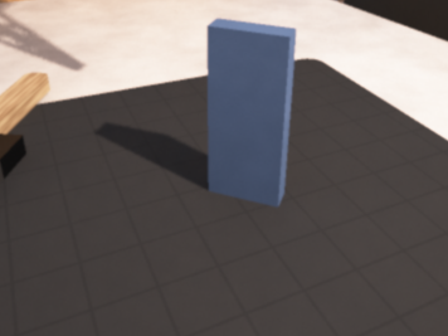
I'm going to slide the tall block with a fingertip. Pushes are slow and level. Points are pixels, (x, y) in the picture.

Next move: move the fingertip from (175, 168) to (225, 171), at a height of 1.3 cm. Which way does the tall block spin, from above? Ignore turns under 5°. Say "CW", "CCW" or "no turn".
no turn
